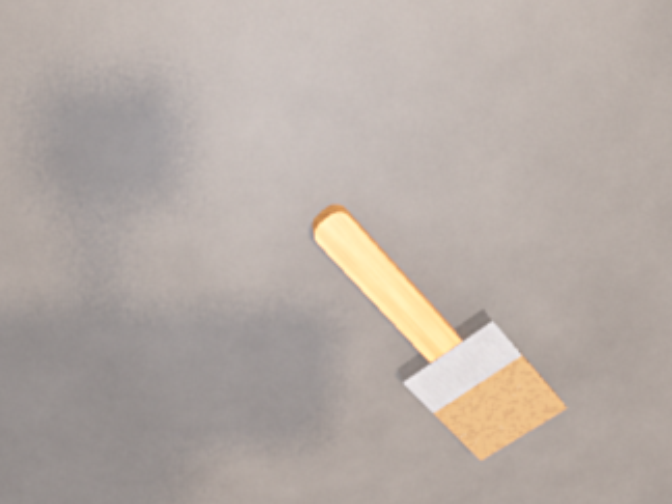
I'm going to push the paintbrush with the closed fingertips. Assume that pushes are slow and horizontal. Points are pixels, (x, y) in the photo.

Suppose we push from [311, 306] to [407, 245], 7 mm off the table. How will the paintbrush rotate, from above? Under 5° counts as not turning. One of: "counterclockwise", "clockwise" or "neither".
clockwise
